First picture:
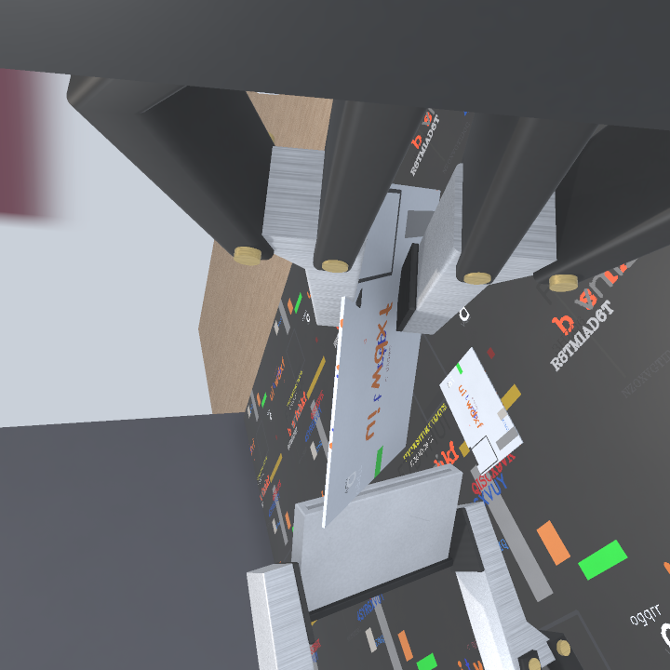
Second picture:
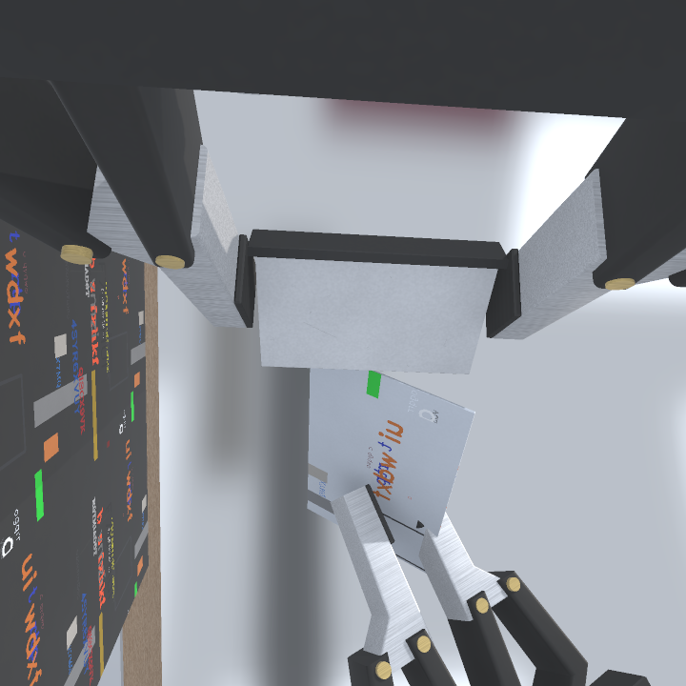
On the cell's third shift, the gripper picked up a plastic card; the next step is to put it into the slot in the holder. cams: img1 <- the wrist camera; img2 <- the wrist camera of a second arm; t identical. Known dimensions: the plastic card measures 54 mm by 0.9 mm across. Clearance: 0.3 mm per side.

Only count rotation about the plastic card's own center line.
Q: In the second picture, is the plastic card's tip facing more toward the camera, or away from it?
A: toward
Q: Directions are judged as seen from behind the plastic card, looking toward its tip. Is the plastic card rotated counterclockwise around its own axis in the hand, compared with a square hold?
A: no
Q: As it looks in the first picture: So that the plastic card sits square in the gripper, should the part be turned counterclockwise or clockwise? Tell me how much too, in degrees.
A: counterclockwise, 29.6°
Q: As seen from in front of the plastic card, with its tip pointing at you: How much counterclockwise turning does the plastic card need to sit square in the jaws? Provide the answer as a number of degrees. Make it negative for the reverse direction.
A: -29.6
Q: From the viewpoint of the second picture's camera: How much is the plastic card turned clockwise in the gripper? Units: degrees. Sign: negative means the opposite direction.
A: -29.6
